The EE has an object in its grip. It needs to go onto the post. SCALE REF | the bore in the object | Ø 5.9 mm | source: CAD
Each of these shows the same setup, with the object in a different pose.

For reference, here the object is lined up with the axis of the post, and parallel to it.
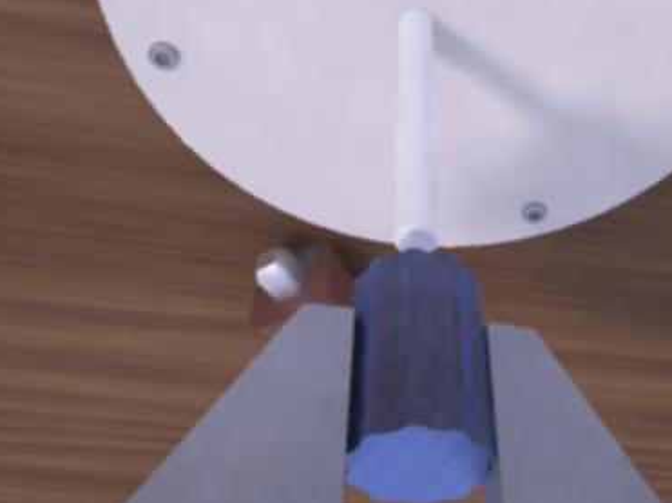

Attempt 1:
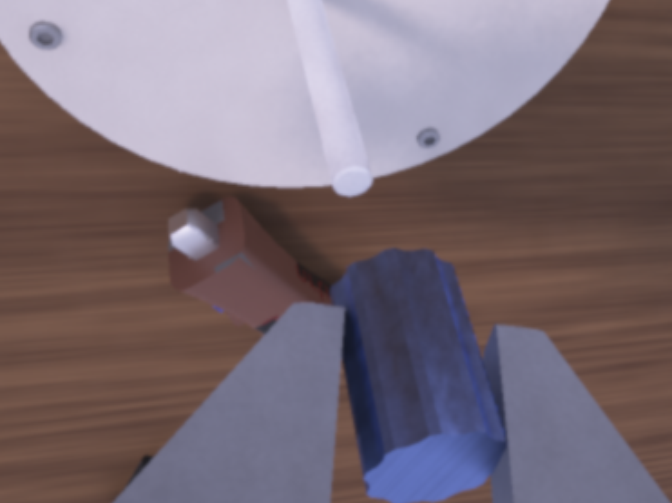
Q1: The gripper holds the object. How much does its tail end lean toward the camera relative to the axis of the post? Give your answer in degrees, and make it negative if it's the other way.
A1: 0.4

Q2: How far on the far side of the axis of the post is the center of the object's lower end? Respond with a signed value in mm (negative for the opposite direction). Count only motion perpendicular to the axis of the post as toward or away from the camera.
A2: -3.2

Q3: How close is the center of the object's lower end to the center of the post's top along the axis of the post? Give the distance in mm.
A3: 21.5 mm

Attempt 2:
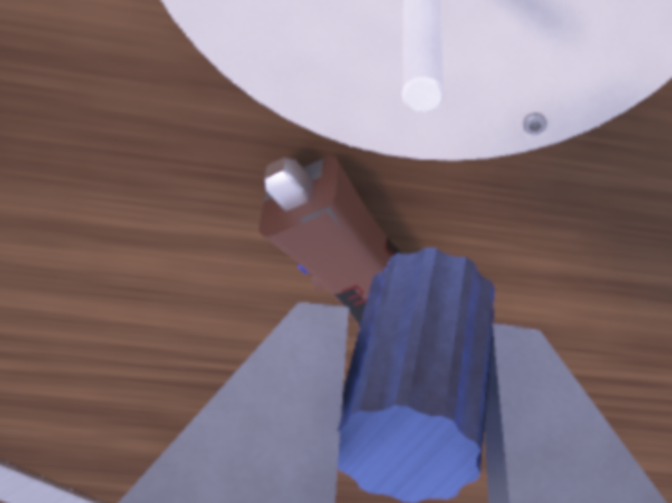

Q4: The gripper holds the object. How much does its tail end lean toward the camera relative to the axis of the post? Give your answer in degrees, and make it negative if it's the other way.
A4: 6.1

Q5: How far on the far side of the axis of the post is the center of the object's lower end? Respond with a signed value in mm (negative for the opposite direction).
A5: 10.9

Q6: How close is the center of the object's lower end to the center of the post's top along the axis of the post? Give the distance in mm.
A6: 25.8 mm

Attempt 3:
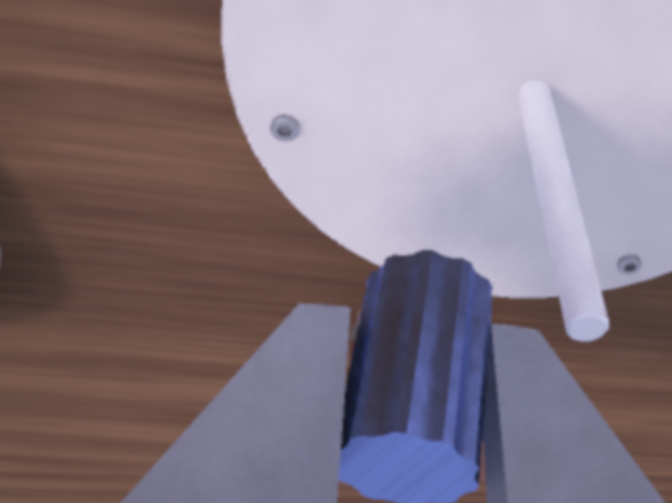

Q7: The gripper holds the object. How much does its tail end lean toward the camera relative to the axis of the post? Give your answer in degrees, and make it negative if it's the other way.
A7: -0.9

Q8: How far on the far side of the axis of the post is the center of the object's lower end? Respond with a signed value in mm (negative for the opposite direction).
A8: -13.3

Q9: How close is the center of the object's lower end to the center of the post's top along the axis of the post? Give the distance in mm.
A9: 1.6 mm

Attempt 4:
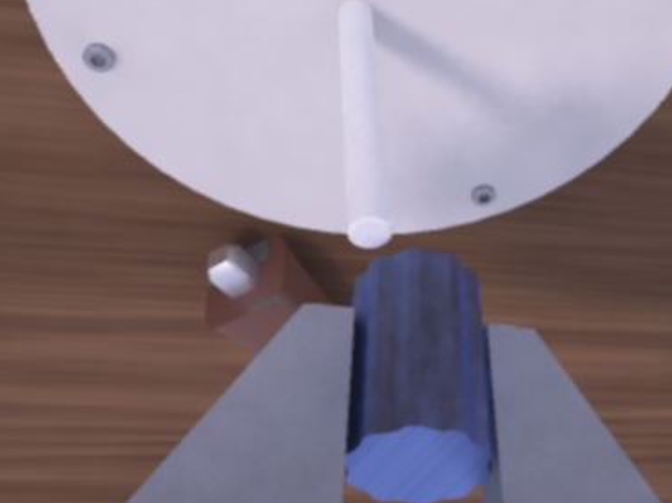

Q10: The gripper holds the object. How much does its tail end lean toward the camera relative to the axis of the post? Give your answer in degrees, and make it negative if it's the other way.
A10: 1.4

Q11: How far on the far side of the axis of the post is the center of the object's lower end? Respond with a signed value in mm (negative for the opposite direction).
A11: 0.1

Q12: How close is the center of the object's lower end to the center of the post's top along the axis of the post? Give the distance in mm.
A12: 10.2 mm

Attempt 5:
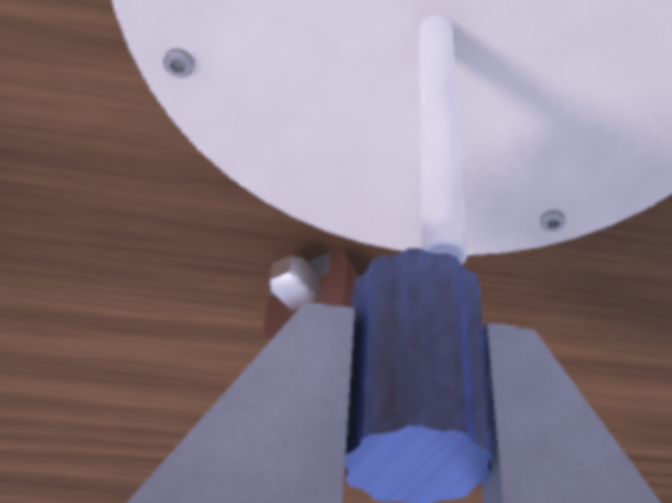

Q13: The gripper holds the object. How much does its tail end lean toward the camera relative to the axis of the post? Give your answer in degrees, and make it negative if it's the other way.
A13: 0.0

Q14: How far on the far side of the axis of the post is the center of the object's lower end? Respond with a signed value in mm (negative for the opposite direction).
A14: 0.6

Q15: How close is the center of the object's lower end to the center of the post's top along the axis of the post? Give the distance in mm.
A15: 5.1 mm

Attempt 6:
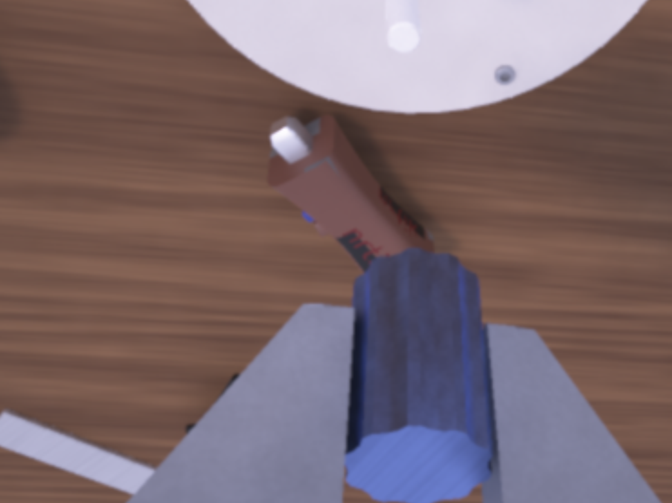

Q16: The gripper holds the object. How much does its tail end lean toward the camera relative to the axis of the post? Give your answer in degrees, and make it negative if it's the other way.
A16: 0.5

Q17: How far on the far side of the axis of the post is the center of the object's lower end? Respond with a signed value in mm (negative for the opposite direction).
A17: 1.8

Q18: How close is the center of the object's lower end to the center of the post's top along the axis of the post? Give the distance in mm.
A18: 53.1 mm

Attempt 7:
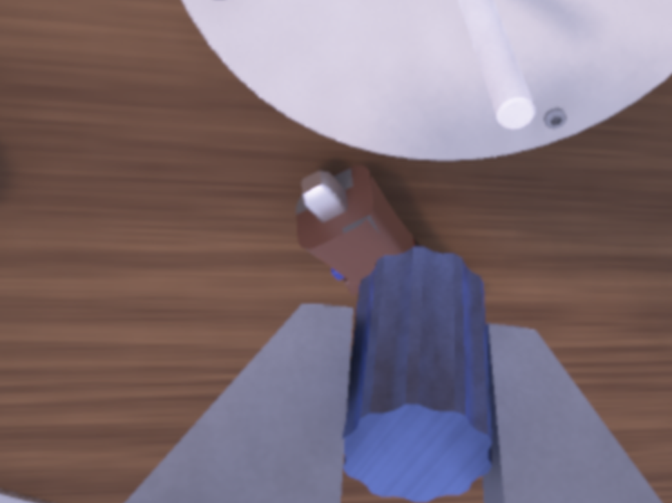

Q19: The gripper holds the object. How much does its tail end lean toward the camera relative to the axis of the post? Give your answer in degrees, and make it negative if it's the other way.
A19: 10.2

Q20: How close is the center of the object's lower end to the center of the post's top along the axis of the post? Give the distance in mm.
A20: 28.3 mm
